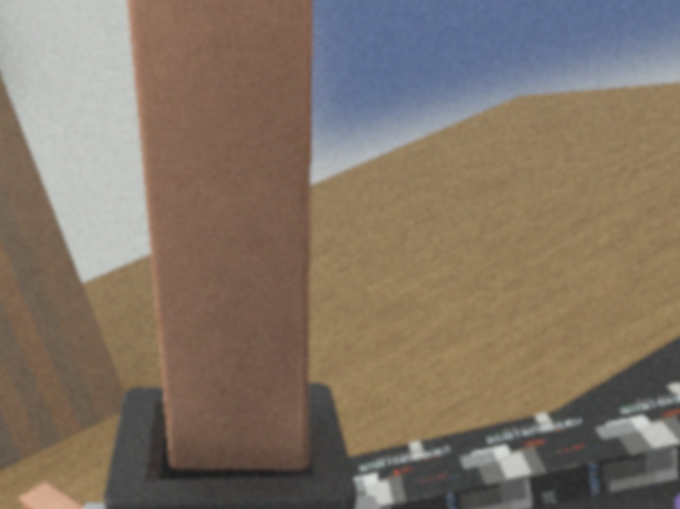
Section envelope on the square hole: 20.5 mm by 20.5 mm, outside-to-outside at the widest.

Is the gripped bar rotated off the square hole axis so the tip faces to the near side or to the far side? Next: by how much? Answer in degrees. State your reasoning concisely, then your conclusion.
If it were straight, the gripped bar would be seen about 60° from end-on
It's seen about 60° from end-on
Its back end leans 60 - 60 = 0°
So: 0°

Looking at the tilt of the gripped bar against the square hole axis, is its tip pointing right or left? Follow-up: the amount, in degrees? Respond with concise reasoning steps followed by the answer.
Tip at (242, 433)
50 mm back along its center line: (229, 78)
If it were straight, that would be at (236, 77)
The difference has a component of 7.6 px left
At about 8.25 px/mm, that's 7.6 / 8.25 = 0.9 mm
Its back end leans asin(0.9 / 50) = 1° that way, so its tip points right
So: Right, 1°

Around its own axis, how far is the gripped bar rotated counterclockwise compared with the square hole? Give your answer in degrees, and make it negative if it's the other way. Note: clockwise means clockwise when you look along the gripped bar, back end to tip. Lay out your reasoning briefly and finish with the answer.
Across its tip, its midline runs from (178, 432) to (308, 433)
Matched to the square hole, that would run from (177, 436) to (308, 430)
So it's rolled about 6° clockwise
So: -6
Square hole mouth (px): (228, 435)
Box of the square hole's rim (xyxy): [158, 402, 301, 473]
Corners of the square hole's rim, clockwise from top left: (165, 405), (290, 402), (301, 469), (158, 473)
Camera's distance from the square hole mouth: 12.7 cm
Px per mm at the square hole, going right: 6.5
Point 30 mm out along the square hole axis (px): (223, 243)

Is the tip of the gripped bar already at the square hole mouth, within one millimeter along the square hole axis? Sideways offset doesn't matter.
Yes
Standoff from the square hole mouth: 0.4 mm
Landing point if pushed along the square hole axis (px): (242, 435)
